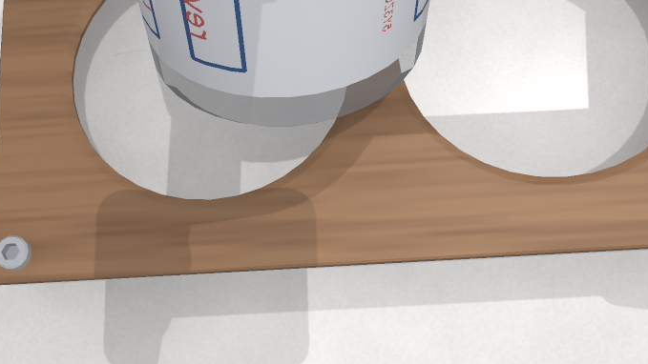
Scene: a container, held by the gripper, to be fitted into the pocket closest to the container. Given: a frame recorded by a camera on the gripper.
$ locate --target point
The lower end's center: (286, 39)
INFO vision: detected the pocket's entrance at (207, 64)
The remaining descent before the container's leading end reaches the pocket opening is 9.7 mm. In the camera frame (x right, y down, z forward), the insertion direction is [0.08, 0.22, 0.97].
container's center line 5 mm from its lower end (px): (285, 16)
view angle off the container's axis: 53 degrees
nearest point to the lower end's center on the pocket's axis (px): (199, 36)
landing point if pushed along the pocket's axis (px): (288, 67)
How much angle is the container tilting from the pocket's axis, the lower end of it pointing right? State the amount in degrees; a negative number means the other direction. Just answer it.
-4
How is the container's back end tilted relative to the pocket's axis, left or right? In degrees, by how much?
right, 4 degrees
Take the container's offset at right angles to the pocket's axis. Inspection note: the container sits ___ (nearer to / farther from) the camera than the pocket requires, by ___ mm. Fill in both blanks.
Nearer to, 4 mm
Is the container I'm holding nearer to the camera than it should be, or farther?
It's nearer than it should be.
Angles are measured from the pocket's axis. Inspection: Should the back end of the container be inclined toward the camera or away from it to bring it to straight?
The back end should be inclined 20° toward the camera.
